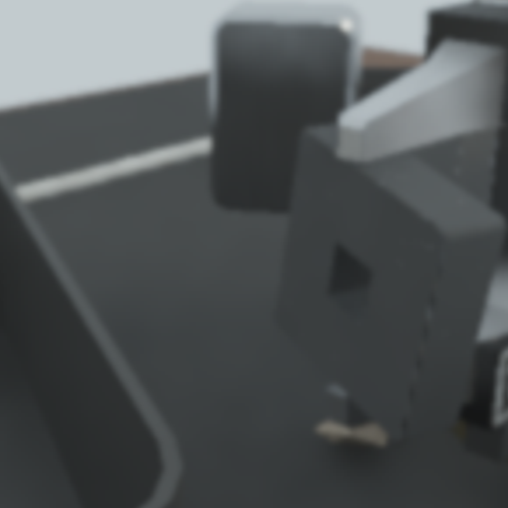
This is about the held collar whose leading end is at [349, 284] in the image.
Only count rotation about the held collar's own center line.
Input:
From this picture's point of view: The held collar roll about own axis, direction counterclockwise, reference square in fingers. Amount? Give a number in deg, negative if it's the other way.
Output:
-11

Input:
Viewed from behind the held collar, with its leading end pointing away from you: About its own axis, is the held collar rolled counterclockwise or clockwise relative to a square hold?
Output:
counterclockwise

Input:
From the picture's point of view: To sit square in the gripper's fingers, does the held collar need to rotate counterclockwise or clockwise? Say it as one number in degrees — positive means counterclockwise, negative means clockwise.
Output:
+11

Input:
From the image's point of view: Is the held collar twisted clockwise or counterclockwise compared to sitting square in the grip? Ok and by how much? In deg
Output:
11 deg clockwise
